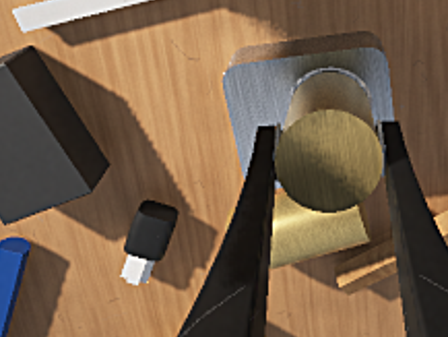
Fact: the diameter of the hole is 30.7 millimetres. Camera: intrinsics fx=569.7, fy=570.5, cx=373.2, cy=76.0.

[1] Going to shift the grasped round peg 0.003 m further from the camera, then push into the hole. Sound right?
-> No. Tilt the grasped round peg's rear end 11 degrees further from the camera, pivoting on its tip. Then make that move, and guide it straight in.
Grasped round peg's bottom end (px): (330, 111)
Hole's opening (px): (330, 108)
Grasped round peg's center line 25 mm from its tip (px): (329, 131)
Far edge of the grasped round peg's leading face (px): (331, 150)
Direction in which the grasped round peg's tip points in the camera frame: [-0.07, -0.19, 0.98]
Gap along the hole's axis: 0.010 m
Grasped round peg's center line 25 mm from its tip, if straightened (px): (331, 143)
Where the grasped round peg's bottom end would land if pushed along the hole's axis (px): (329, 100)
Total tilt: 11 degrees
